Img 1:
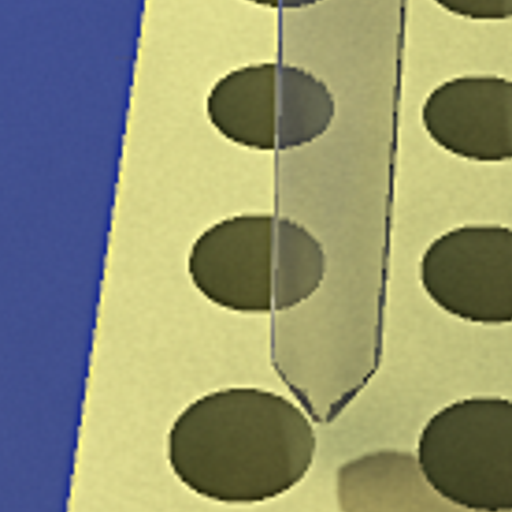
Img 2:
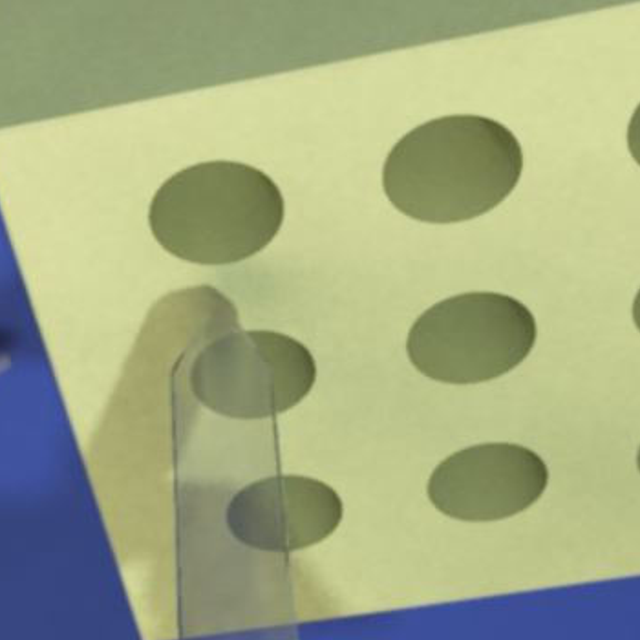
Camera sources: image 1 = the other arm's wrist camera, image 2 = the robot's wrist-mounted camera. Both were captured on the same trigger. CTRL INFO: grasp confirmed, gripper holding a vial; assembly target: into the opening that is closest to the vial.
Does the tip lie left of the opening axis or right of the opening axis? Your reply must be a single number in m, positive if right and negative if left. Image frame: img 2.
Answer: -0.0009
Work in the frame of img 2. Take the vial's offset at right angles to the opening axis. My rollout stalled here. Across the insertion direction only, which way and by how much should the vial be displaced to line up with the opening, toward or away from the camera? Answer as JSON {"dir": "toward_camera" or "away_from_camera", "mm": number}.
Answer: {"dir": "toward_camera", "mm": 6.9}
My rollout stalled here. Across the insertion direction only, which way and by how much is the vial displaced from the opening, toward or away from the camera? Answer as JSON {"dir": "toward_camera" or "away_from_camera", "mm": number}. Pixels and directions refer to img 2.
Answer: {"dir": "away_from_camera", "mm": 6.9}
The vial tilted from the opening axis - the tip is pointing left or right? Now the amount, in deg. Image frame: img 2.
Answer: right, 2°
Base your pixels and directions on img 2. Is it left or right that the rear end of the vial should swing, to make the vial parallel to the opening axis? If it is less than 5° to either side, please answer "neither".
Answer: neither
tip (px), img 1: (323, 413)
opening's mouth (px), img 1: (241, 444)
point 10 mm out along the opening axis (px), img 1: (243, 366)
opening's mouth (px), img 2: (216, 214)
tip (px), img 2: (218, 315)
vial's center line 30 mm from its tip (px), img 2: (233, 570)
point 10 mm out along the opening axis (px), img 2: (225, 285)
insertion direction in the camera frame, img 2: [0.02, -0.66, 0.75]
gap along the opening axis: 0.0063 m
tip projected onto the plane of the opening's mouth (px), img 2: (212, 271)
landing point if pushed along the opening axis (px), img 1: (320, 460)
